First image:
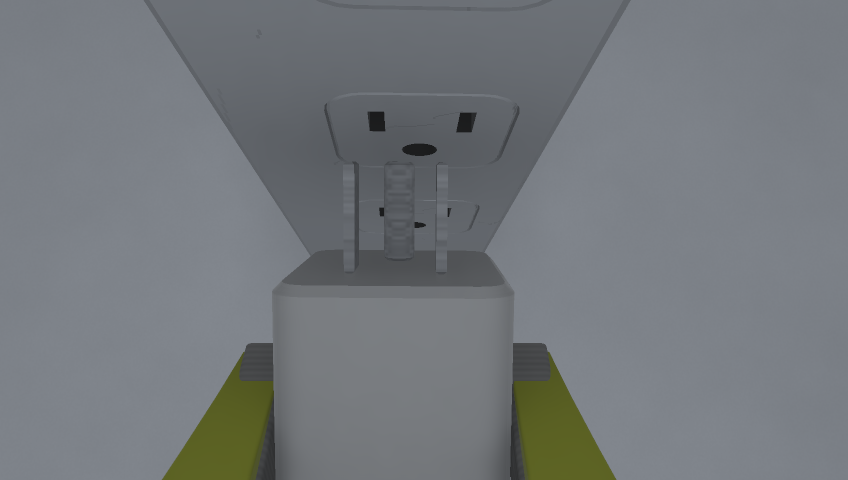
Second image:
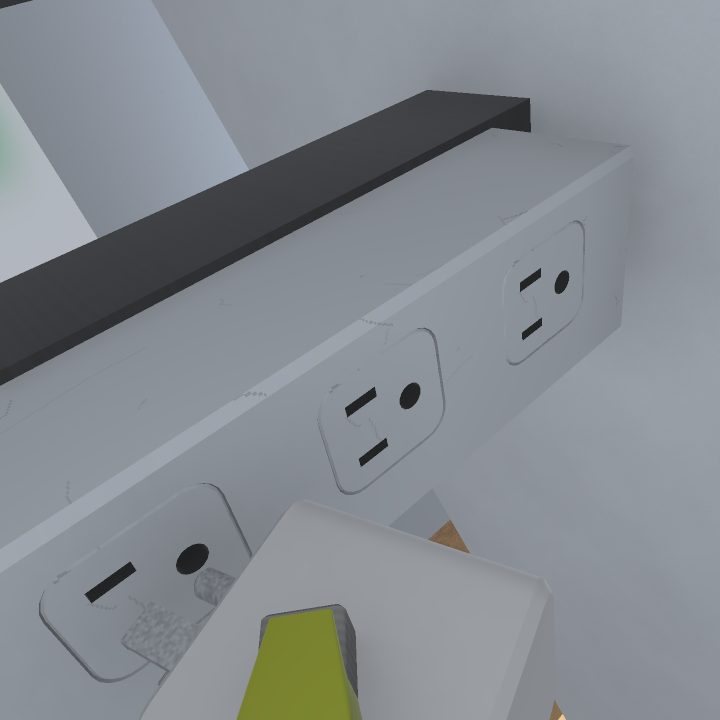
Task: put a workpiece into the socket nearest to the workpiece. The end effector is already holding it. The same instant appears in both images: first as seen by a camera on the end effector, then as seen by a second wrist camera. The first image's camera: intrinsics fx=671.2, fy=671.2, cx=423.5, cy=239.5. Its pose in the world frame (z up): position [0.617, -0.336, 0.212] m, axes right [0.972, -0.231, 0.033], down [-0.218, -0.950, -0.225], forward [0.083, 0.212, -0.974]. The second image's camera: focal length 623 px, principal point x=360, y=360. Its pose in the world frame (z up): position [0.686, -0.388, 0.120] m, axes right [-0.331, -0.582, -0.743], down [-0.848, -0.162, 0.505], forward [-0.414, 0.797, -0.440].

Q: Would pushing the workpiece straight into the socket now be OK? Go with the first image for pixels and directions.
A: Not yet. Swing the workpiece's tail end 20 degrees nearer to the camera, pivoting on its leading end. Shift the workpiece 3.3 mm to the right. Then slide it straight in.
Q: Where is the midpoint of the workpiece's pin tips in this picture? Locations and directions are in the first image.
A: x=398, y=161
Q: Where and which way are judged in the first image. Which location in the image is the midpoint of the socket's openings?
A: x=420, y=135
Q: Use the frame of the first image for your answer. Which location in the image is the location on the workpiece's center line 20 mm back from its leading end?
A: x=397, y=295
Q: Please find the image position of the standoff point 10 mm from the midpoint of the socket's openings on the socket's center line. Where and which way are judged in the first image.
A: x=420, y=200
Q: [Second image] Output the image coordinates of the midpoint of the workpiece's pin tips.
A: x=178, y=614
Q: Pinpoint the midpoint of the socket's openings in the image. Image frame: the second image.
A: x=159, y=583
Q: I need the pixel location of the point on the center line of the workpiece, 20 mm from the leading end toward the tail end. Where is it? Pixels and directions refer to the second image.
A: x=283, y=667
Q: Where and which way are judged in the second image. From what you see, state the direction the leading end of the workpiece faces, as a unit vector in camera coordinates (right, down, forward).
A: [-0.86, -0.16, 0.49]
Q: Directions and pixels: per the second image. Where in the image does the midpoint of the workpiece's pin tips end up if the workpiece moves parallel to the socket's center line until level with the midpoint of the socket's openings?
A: x=166, y=597
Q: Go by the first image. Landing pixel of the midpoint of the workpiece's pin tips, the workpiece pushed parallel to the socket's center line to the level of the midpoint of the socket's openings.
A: x=398, y=134
